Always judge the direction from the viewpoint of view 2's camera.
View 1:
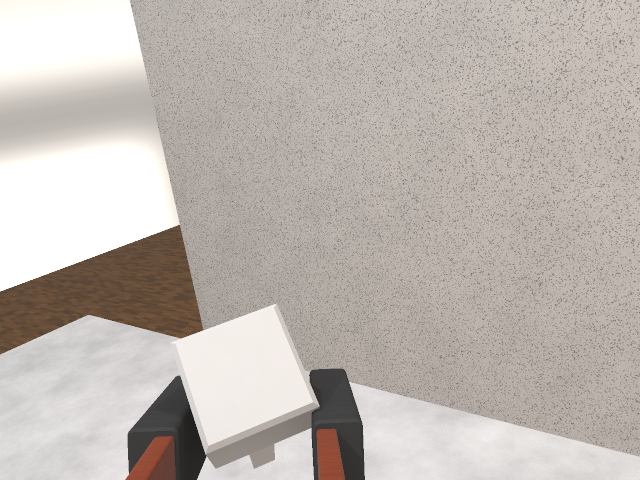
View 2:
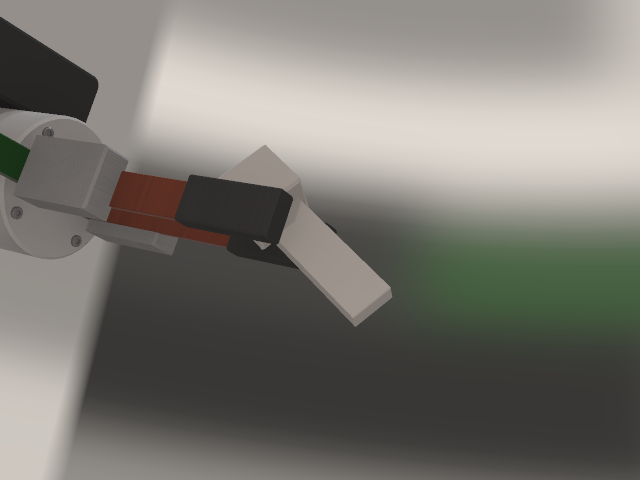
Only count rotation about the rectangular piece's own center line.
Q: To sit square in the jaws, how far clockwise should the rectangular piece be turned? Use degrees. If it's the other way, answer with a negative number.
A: -20

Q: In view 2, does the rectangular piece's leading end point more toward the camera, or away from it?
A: toward

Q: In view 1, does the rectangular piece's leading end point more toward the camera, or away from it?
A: away

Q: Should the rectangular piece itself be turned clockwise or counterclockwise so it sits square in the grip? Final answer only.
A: counterclockwise
